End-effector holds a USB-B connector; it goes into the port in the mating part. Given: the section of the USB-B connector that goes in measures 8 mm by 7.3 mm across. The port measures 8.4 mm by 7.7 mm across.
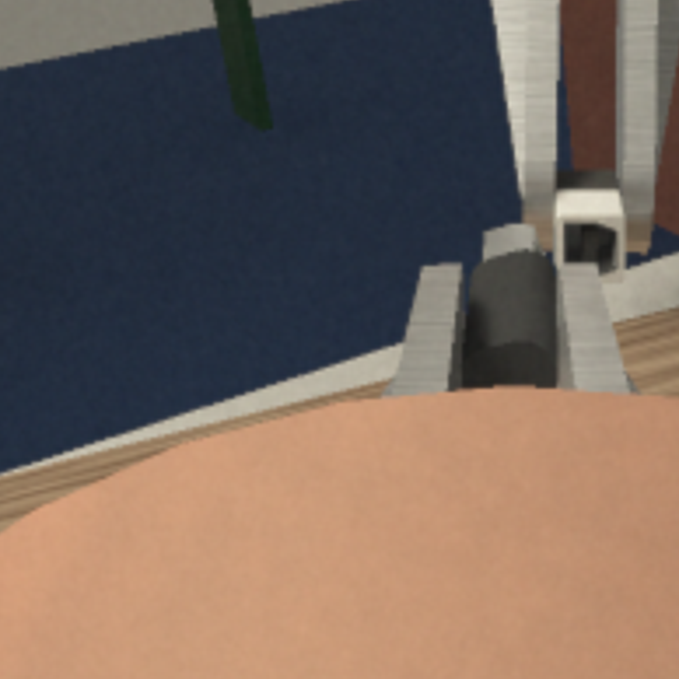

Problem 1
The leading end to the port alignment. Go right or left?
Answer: Right

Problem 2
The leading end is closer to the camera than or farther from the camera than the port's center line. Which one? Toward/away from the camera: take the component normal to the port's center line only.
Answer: Closer

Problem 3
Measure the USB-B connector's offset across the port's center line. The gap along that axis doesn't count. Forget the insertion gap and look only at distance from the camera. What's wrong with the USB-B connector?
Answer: Too close to the camera.

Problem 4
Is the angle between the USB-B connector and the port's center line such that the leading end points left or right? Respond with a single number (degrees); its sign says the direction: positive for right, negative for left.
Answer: 2

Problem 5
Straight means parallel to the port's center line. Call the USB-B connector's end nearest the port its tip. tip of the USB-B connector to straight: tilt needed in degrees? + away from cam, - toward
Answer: +5°

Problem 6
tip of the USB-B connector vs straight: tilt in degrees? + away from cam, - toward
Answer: -5°

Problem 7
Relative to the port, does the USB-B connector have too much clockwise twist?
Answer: No.

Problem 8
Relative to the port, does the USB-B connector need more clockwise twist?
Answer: Yes.
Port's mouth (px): (590, 250)
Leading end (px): (516, 247)
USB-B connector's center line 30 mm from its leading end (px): (510, 342)
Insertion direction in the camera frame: [-0.05, -0.39, 0.92]
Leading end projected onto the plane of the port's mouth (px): (516, 245)
